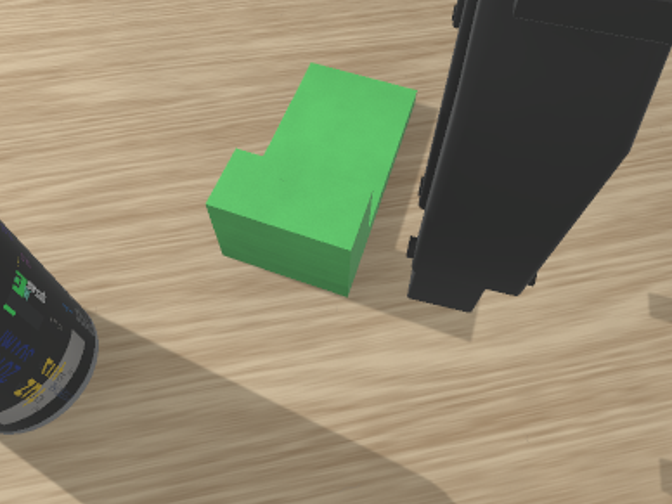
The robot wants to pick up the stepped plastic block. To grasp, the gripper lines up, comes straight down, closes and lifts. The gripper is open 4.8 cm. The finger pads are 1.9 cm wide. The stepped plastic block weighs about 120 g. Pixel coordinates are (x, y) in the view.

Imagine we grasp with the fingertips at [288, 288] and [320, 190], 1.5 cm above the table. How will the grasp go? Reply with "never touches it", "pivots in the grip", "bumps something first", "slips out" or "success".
success
